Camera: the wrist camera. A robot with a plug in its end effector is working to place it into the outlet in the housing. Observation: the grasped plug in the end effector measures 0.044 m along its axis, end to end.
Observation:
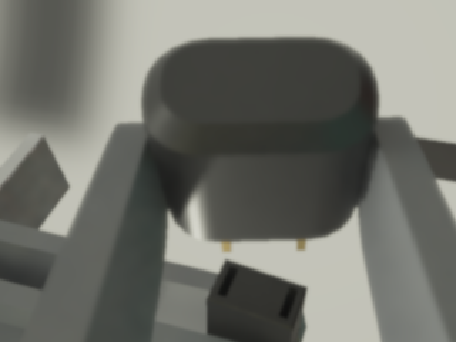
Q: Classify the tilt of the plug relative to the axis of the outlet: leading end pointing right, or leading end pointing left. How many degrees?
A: Right, 3°
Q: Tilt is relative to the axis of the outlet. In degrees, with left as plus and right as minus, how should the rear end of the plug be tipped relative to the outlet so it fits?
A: -3°
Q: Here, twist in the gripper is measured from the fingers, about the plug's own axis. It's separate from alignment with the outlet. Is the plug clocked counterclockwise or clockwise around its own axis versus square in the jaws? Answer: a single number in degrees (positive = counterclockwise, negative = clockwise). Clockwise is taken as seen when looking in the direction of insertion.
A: 0
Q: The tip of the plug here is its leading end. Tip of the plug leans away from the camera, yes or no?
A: Yes
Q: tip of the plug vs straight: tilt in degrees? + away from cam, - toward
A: +10°
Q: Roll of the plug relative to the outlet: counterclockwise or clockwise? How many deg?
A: Counterclockwise, 21°
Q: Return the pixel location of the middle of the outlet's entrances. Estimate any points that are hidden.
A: [257, 292]
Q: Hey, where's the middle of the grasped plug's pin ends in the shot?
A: [263, 235]
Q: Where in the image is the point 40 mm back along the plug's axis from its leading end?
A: [260, 98]
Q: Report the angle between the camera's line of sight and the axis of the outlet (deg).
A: 30°
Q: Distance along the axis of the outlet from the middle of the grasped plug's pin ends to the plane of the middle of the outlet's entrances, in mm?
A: 19.4 mm
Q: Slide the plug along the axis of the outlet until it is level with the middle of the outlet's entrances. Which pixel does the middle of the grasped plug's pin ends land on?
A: [258, 292]
